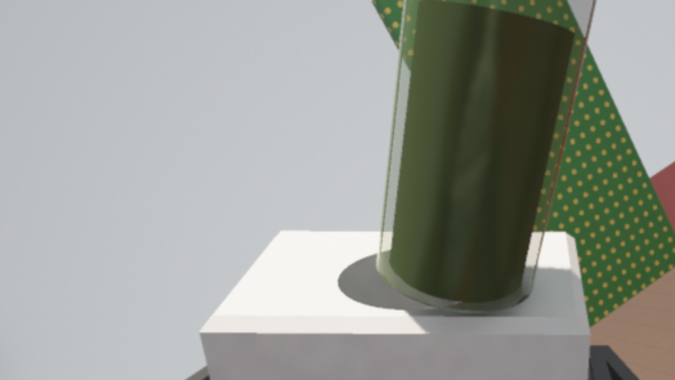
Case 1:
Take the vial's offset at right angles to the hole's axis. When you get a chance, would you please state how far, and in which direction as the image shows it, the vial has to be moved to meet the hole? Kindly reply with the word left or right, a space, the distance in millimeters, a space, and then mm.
left 6.3 mm
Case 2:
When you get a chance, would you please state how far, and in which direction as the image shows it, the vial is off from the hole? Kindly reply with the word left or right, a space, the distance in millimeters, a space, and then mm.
right 6.3 mm
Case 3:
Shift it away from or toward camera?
Away
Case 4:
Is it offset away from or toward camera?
Toward
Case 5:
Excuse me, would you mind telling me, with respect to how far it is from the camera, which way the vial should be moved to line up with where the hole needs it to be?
Farther from the camera
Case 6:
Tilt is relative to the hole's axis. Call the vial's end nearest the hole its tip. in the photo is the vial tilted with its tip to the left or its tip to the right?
left
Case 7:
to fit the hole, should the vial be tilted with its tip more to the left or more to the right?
right
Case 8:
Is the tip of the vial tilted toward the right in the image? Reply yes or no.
no
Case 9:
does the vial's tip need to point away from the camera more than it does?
no
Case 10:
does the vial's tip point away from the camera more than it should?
yes
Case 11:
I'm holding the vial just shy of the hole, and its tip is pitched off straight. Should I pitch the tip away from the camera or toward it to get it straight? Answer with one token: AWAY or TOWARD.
TOWARD
